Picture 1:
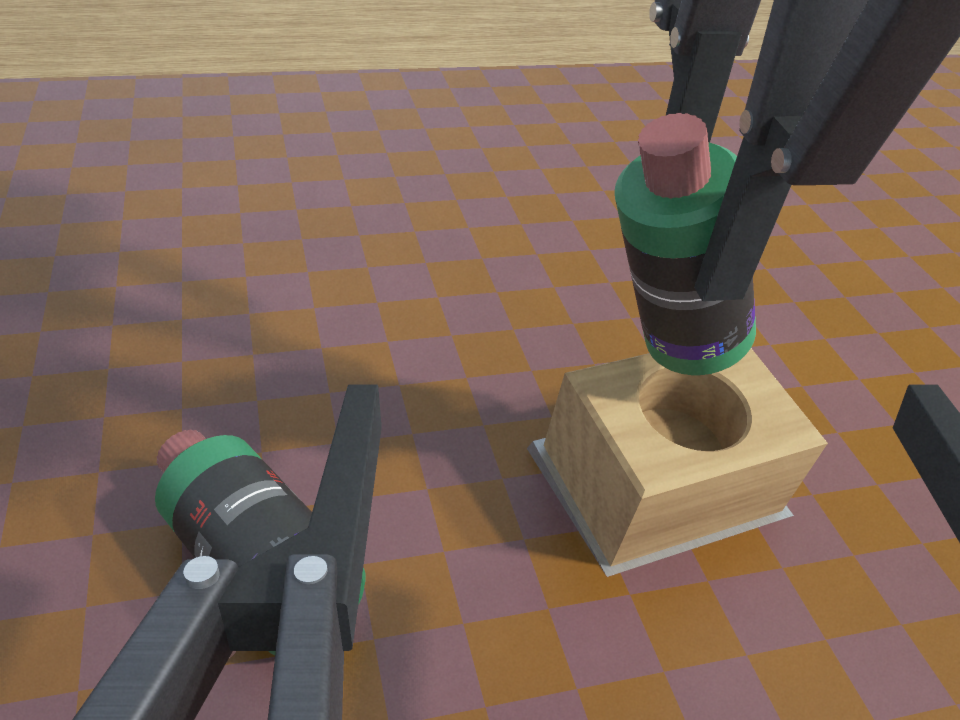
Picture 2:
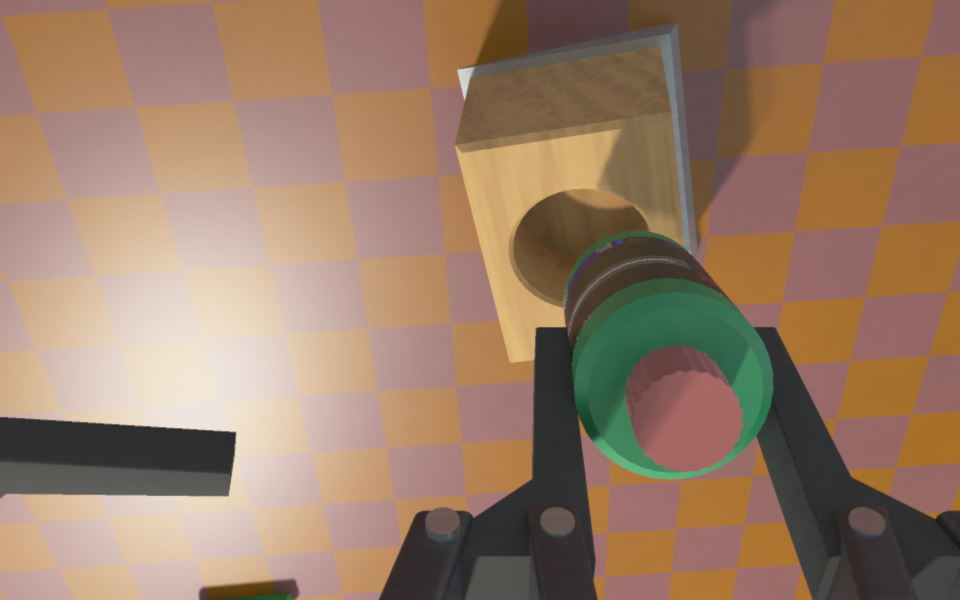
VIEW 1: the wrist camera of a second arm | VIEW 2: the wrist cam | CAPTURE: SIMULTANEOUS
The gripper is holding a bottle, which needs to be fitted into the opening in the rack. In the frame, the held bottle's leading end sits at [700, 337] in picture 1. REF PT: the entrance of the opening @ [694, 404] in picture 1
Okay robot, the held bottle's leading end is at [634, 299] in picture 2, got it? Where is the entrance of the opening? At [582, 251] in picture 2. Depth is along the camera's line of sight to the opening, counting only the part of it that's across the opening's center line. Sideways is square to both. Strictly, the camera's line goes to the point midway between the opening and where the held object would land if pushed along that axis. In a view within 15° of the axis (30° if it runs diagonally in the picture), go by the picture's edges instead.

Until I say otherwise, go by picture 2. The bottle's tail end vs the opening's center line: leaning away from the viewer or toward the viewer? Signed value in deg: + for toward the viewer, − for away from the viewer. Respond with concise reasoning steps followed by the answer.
Leading end at [634, 299]
50 mm back along its center line: [667, 374]
If it were straight, that would be at [648, 477]
The difference has a component of 84.5 px toward the viewer
At about 4.36 px/mm, that's 84.5 / 4.36 = 19.4 mm
Its tail end leans asin(19.4 / 50) = 23° that way, so its leading end points away from the viewer
=> 23
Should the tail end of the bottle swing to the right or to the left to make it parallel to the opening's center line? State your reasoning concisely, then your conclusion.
Leading end at [634, 299]
50 mm back along its center line: [667, 374]
If it were straight, that would be at [648, 477]
The difference has a component of 20.7 px to the right
At about 6.19 px/mm, that's 20.7 / 6.19 = 3.3 mm
Its tail end leans asin(3.3 / 50) = 4° that way, so its leading end points to the left
=> left
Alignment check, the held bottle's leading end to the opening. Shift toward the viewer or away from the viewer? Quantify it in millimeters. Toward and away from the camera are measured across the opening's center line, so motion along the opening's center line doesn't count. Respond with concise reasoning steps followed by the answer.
Picture 2: leading end at [634, 299], opening at [582, 251]
Picture 1: leading end at [700, 337], opening at [694, 404]
Let g be the gap along the axis, d the offset away from picture 2's camera, and s the offset to the right in picture 2
s ≈ 10.8 mm
In picture 2 it looks 10.3 mm out along the axis: 0.56 g + 0.83 d - 0.04 s = 10.3
In picture 1 it looks -6.4 mm across the axis (right is positive): 0.71 d - 0.7 s = -6.4
Solving: g = 16.7 mm, d = 1.6 mm
=> toward, 1.6 mm
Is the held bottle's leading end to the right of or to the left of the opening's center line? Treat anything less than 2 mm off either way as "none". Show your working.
Leading end at [634, 299], opening at [582, 251]
Gap along the axis ≈ 16.5 mm
Pushed straight in, it lands at [630, 255]
Its miss has a component of 48.2 px to the right
Scale that way ≈ 4.47 px/mm
Offset = 48.2 / 4.47 = 10.8 mm
=> right
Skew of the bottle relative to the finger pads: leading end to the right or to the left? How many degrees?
right, 3°
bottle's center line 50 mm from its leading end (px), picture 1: [681, 203]
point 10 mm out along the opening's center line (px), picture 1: [704, 381]
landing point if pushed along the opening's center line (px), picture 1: [682, 376]
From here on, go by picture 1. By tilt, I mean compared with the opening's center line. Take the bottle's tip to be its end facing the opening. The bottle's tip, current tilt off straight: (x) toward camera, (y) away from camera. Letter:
y
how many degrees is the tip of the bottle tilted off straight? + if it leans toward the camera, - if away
-13°
